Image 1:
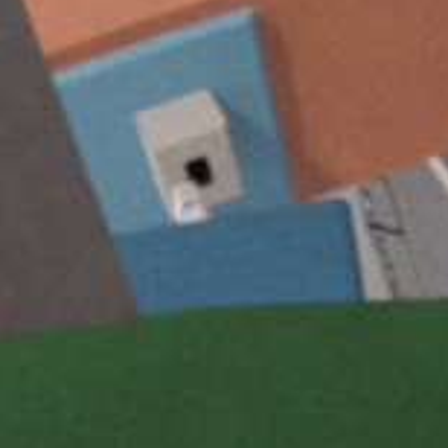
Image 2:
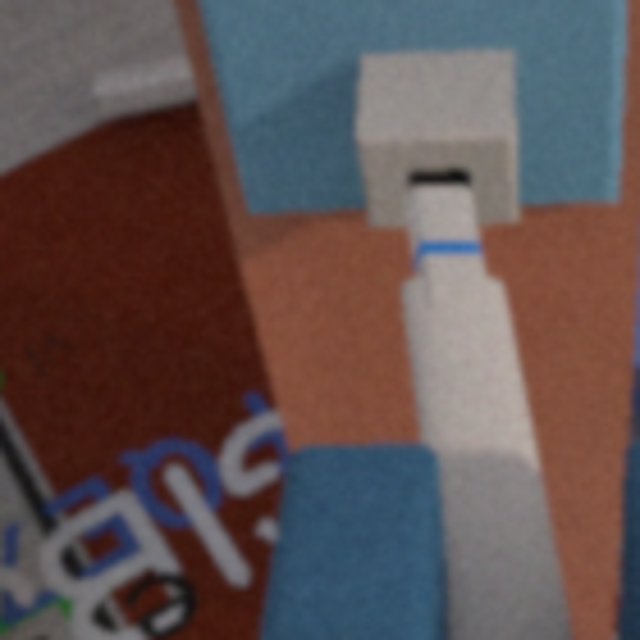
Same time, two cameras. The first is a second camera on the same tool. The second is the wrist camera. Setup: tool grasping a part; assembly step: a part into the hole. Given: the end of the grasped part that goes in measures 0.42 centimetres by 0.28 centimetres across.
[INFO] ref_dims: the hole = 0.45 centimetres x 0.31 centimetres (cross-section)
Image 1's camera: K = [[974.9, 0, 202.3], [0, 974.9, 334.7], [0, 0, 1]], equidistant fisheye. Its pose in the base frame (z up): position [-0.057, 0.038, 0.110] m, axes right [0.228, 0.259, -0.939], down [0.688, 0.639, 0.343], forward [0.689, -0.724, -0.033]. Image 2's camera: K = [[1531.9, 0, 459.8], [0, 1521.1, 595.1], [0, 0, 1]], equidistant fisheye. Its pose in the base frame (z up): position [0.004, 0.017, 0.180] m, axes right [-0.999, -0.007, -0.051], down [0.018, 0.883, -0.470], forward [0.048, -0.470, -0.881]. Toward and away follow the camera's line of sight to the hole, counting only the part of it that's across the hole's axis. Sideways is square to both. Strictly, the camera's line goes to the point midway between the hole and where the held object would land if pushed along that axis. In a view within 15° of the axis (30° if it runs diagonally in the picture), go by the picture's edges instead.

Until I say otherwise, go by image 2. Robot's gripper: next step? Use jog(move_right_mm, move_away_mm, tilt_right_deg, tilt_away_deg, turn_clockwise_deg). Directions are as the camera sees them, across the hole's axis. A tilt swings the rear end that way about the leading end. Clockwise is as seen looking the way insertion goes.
jog(0.1, 2.9, -8, 1, -12)
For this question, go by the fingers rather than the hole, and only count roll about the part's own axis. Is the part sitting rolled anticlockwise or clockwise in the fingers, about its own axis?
clockwise
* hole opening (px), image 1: (199, 172)
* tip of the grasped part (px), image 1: (185, 198)
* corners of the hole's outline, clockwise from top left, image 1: (182, 162), (207, 153), (215, 183), (191, 191)
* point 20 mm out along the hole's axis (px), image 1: (247, 270)
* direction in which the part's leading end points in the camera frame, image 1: [-0.22, -0.54, 0.81]
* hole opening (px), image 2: (439, 184)
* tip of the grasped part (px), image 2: (437, 199)
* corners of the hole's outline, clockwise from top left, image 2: (406, 170), (469, 168), (471, 197), (410, 199)
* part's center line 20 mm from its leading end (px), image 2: (476, 433)
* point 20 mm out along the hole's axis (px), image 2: (434, 410)
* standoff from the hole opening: 4.2 mm
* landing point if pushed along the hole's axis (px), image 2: (438, 156)
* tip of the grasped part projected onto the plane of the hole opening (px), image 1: (176, 180)
